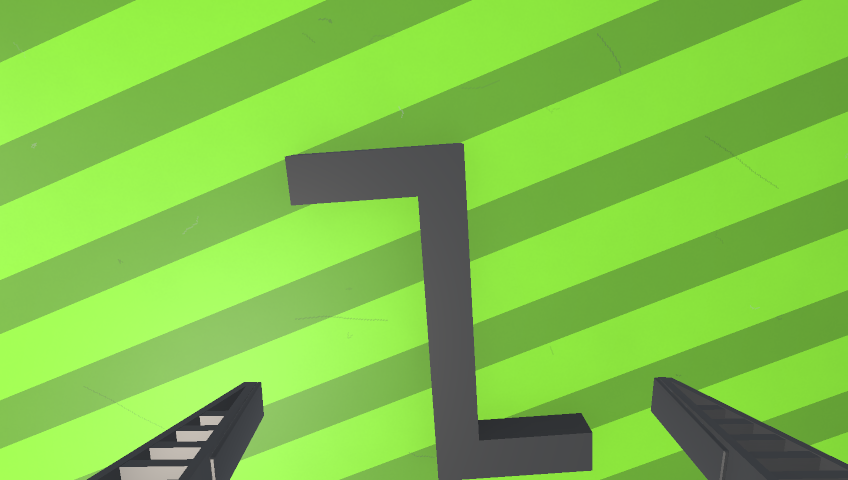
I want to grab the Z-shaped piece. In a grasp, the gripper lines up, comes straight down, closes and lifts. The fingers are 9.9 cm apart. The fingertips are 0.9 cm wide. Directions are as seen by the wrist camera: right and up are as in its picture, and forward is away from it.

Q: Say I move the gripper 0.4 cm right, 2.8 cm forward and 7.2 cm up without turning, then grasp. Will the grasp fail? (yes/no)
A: yes
